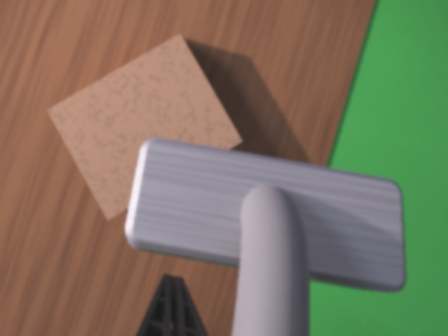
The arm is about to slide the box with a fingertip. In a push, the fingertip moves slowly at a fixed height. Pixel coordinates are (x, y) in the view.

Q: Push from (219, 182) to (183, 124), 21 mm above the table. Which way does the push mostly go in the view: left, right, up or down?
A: up

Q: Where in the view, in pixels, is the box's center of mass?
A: (145, 122)

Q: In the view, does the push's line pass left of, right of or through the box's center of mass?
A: Right of it

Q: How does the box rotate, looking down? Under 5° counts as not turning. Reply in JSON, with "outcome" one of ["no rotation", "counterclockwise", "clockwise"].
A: {"outcome": "counterclockwise"}
